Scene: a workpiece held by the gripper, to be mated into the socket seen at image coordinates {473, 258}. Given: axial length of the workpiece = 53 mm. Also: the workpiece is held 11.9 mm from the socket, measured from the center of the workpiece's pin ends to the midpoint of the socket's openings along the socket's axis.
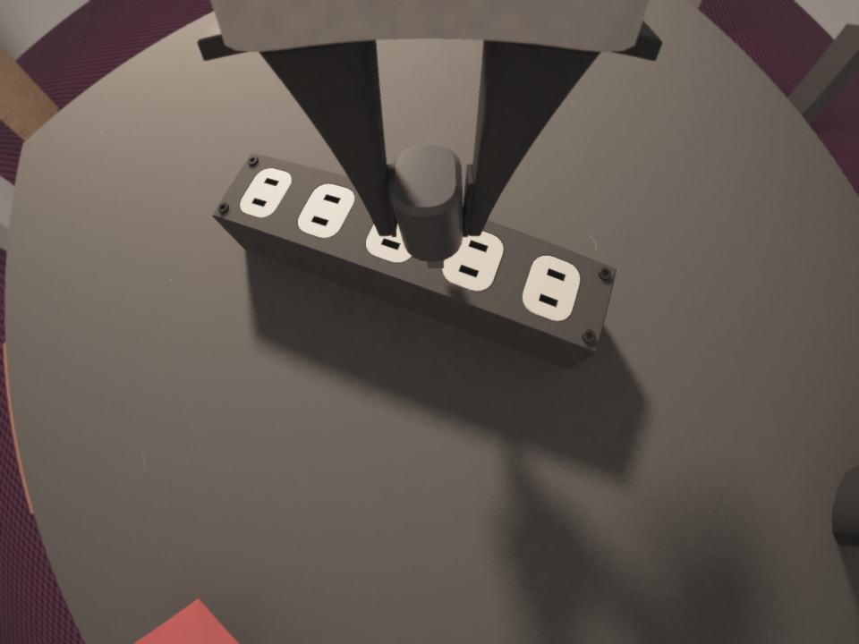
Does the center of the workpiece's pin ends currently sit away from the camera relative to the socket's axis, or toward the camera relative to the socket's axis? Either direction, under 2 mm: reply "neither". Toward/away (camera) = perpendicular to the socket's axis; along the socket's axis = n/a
Toward
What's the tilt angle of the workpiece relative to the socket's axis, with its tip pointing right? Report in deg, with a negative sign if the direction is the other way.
3
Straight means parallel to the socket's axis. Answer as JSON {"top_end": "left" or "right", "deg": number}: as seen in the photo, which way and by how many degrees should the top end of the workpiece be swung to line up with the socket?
{"top_end": "right", "deg": 3}
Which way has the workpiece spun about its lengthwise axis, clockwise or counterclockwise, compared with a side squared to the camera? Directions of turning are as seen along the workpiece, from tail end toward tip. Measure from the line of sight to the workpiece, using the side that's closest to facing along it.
Clockwise
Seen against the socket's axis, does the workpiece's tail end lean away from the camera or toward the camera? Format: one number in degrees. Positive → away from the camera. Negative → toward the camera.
1
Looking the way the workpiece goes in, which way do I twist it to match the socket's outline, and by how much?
Clockwise, 21°
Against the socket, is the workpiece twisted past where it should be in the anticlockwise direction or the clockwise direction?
anticlockwise
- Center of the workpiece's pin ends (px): (436, 252)
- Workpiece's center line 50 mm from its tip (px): (425, 179)
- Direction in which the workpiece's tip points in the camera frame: [0.08, 0.28, 0.96]
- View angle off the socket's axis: 25°
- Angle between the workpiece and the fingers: 10°
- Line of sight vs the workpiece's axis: 26°
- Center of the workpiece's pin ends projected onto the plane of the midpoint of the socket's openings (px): (436, 264)
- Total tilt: 3°
